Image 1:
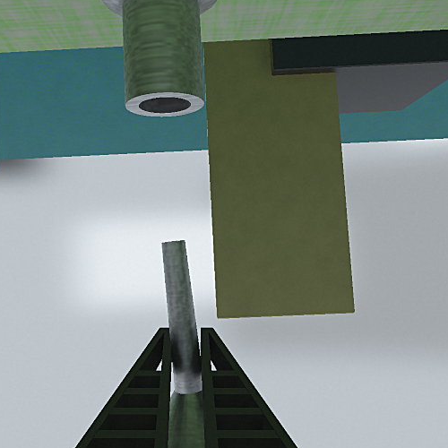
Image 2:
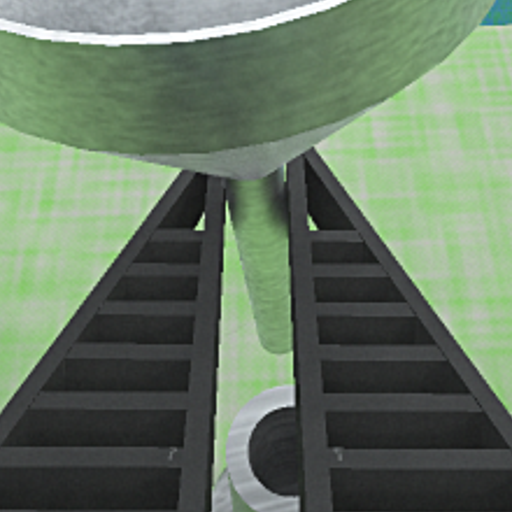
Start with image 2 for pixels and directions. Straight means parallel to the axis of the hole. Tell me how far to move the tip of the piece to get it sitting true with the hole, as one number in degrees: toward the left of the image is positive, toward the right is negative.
4°
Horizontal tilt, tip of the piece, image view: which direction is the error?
Right
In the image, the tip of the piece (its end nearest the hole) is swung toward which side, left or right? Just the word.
right
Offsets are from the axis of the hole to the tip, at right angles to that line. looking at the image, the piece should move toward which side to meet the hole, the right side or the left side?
the right side
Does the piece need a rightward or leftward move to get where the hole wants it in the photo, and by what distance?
Rightward, 0.6 mm
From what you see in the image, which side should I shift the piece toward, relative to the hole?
The right
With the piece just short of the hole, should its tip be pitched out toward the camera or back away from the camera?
Back away from the camera
